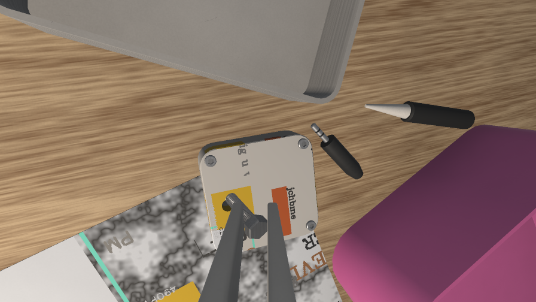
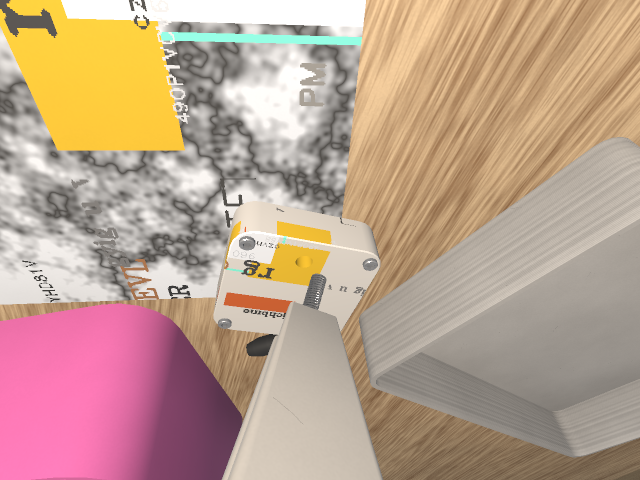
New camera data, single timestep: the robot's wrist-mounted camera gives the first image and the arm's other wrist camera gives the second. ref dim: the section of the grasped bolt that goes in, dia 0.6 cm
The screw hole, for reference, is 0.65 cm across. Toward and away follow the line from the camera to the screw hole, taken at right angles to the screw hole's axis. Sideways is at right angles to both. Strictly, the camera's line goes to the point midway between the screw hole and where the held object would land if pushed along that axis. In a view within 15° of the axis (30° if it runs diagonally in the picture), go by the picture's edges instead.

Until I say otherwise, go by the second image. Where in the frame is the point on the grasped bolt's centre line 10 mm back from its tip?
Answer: (312, 300)
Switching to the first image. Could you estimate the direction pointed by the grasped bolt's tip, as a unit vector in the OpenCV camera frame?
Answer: [-0.53, -0.37, 0.76]
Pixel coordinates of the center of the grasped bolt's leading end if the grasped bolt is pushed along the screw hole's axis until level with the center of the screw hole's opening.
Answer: (228, 194)
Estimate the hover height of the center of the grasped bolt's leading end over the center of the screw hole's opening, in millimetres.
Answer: 5.7 mm
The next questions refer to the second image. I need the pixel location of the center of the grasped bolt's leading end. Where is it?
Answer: (319, 277)
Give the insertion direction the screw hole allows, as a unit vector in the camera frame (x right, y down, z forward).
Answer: [-0.08, -0.69, 0.72]
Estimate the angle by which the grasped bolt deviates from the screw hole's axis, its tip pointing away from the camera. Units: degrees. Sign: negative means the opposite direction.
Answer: -9
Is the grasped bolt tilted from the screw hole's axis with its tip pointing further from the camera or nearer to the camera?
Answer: nearer
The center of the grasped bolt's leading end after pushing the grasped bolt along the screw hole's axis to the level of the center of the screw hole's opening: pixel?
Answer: (318, 266)
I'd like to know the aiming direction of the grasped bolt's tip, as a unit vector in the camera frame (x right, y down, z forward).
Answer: [0.24, -0.77, 0.59]
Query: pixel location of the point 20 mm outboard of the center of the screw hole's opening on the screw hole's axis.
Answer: (307, 304)
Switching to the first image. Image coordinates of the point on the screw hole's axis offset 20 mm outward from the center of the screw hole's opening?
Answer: (235, 221)
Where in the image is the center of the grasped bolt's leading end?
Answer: (230, 197)
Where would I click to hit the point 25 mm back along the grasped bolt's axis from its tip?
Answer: (256, 226)
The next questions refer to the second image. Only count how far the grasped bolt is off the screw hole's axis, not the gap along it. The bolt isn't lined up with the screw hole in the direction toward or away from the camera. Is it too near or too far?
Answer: Too far
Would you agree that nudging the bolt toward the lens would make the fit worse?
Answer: No
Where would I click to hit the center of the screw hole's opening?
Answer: (304, 261)
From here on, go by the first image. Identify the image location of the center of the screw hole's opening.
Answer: (228, 205)
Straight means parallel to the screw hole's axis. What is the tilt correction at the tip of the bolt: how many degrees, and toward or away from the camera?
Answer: 18° away from the camera
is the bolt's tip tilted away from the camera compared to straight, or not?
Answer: no
